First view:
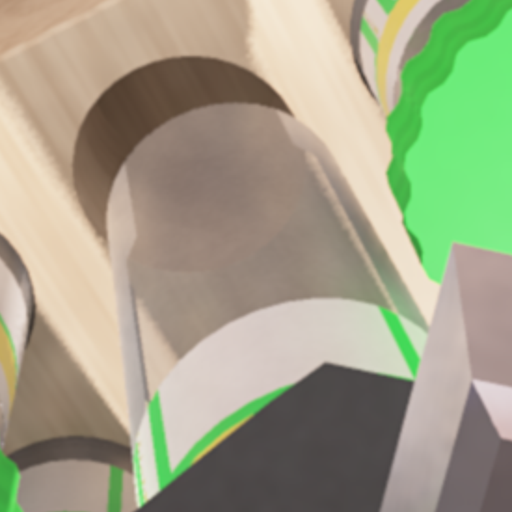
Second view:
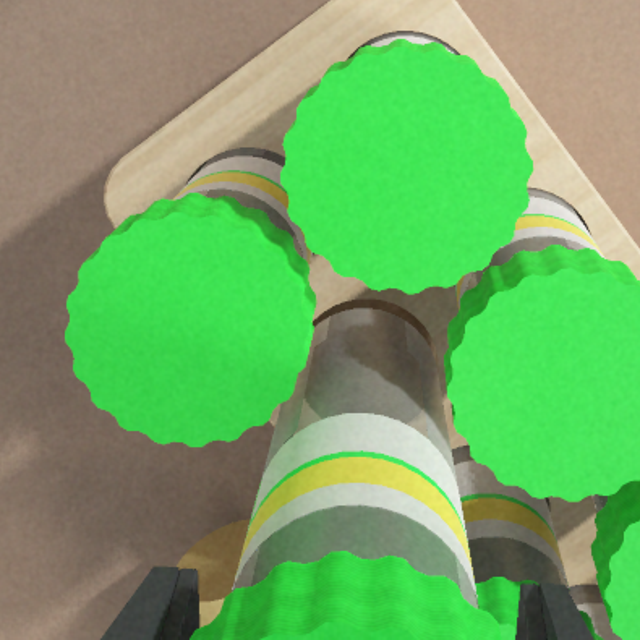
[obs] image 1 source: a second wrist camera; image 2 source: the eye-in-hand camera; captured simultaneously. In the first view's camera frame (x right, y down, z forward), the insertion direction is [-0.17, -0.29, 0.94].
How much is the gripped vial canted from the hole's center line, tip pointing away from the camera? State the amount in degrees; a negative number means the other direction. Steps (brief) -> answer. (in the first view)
If it were straight, the gripped vial would be seen about 23° from end-on
It's seen about 26° from end-on
Its tail end leans 26 - 23 = 3° away from the camera, so its tip points towards the camera
Final answer: -3

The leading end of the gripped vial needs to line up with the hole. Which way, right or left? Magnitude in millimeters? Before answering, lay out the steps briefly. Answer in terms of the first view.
Tip at (228, 211), hole at (190, 167)
Gap along the axis ≈ 12.8 mm
Pushed straight in, it lands at (223, 171)
Its miss has a component of 31.6 px right
Scale that way ≈ 8.31 px/mm
Offset = 31.6 / 8.31 = 3.8 mm
Final answer: 3.8 mm left

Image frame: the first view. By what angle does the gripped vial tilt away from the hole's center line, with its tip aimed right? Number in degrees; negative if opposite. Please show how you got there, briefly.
Tip at (228, 211)
30 mm back along its center line: (273, 351)
If it were straight, that would be at (244, 341)
The difference has a component of 28.6 px right
At about 11.2 px/mm, that's 28.6 / 11.2 = 2.6 mm
Its tail end leans asin(2.6 / 30) = 5° that way, so its tip points left
Final answer: -5

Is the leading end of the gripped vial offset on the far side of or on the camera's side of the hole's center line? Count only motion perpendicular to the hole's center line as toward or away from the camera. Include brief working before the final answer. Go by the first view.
The first view: tip at (228, 211), hole at (190, 167)
The second view: tip at (364, 379), hole at (366, 367)
Let g be the gap along the axis, d the offset away from the first view's camera, and s the offset to the right in the first view
s ≈ 3.8 mm
In the first view it looks 5.3 mm out along the axis: 0.35 g + 0.94 d - 0.03 s = 5.3
In the second view it looks 2.2 mm out along the axis: 0.45 g - 0.29 d - 0.85 s = 2.2
Solving: g = 12.7 mm, d = 1.0 mm
Final answer: far side

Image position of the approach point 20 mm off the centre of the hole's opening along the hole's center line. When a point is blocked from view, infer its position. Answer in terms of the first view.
(194, 233)

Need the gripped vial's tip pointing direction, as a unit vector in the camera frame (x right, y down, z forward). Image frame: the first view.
[-0.25, -0.33, 0.91]

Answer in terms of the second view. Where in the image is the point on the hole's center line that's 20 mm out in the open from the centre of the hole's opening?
(362, 421)

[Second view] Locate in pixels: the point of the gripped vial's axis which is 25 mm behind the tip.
(361, 444)

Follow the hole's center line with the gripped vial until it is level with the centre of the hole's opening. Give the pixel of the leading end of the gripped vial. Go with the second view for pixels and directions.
(366, 348)

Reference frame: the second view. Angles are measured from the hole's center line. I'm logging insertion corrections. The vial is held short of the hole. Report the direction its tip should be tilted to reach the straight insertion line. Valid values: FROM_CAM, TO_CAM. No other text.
TO_CAM

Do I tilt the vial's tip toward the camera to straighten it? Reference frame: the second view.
Yes.
